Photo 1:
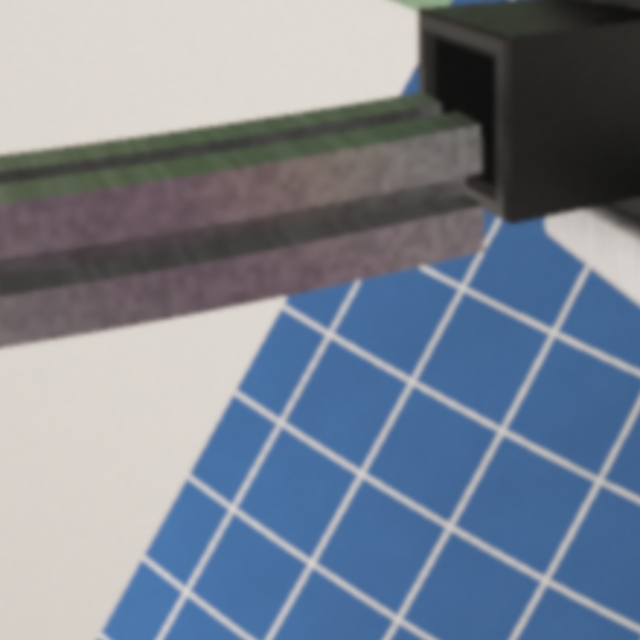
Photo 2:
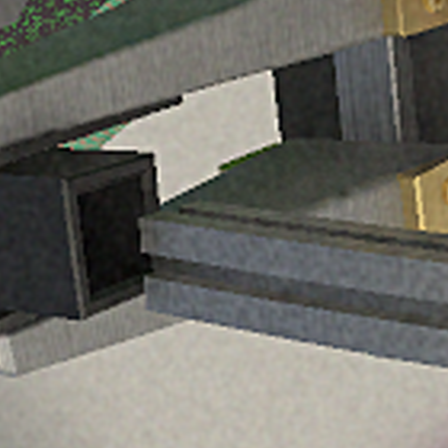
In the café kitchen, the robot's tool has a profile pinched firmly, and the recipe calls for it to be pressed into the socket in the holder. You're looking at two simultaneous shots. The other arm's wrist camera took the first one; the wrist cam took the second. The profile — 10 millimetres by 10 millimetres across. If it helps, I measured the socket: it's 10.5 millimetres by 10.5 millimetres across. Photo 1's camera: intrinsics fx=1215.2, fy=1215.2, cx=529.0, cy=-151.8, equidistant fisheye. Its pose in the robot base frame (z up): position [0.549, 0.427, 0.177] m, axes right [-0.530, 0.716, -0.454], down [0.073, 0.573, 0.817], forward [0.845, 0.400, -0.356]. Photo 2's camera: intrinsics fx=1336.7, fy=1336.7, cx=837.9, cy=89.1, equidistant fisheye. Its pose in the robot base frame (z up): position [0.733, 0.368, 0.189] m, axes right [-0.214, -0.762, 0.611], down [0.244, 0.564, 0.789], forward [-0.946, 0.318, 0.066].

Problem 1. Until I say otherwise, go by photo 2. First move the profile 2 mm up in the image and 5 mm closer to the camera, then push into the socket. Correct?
No. Swing the profile's tail end 3 degrees up in the image, pivoting on its leading end. Then make that move, and push it straight in.

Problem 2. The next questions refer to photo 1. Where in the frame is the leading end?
(451,169)

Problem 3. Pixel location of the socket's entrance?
(458,112)

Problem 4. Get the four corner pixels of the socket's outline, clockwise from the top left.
(427,38), (491,60), (491,191), (429,158)

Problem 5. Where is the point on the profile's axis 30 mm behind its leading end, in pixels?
(60,239)

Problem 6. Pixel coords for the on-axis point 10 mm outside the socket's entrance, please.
(344,127)

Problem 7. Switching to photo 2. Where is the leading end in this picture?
(173,254)

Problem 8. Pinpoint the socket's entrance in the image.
(120,234)

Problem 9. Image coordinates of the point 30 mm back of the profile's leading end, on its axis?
(401,292)

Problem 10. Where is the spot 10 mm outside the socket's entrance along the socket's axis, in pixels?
(189,240)

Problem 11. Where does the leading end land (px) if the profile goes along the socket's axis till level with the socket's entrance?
(151,252)

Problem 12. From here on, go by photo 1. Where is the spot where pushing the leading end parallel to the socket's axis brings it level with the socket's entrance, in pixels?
(487,163)
